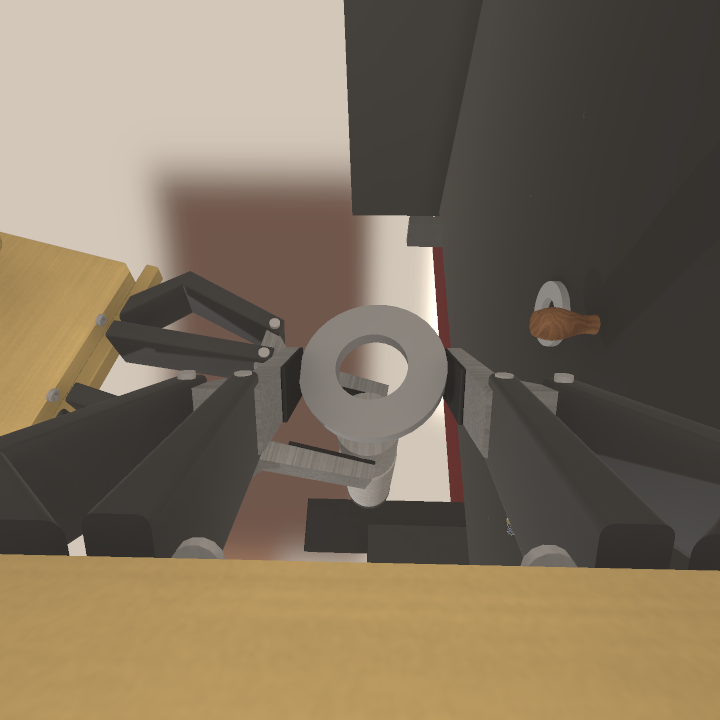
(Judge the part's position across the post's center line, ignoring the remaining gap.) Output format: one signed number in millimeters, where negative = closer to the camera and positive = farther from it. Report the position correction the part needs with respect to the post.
-16.6

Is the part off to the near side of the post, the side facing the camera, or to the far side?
far

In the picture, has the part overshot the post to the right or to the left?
It has overshot to the right.

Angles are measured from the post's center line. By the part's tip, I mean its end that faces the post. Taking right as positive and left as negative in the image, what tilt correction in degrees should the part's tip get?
-7°

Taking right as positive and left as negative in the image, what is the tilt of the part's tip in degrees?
7°

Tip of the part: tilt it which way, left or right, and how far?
7° to the left
